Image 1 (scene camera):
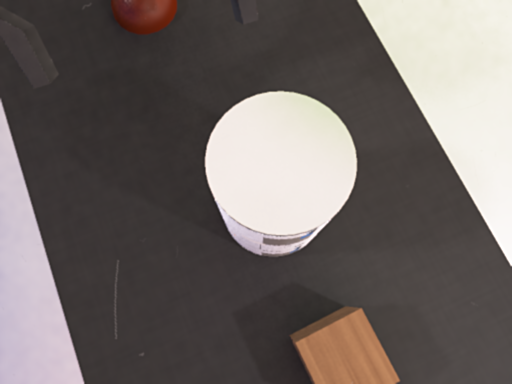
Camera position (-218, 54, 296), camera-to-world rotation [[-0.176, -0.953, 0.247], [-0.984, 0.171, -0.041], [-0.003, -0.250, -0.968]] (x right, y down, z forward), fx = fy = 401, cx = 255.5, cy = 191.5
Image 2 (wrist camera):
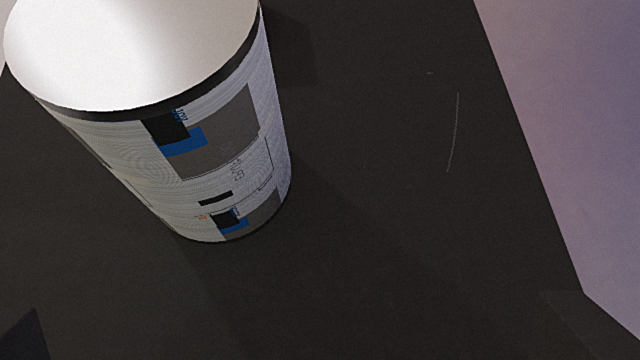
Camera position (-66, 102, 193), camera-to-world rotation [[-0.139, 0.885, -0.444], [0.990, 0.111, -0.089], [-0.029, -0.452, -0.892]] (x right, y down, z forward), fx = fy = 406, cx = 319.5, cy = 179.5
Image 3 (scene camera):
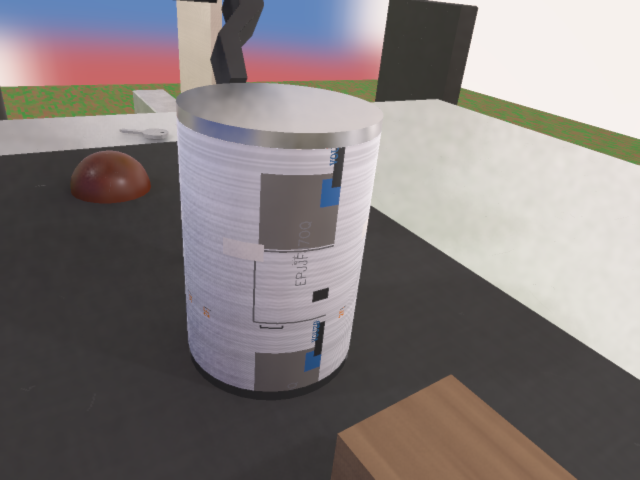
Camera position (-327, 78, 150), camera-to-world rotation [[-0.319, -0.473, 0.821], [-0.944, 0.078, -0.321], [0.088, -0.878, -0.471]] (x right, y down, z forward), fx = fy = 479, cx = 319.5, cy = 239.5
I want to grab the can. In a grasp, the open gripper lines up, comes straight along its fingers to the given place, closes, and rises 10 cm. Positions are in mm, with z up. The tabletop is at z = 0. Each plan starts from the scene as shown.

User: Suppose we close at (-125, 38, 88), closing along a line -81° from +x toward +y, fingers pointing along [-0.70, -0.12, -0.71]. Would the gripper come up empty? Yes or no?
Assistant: Yes

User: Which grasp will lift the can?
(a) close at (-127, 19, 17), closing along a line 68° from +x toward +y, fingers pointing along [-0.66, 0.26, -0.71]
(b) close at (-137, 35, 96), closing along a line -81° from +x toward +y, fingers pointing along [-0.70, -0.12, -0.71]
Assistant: (b)

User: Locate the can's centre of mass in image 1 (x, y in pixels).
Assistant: (275, 188)
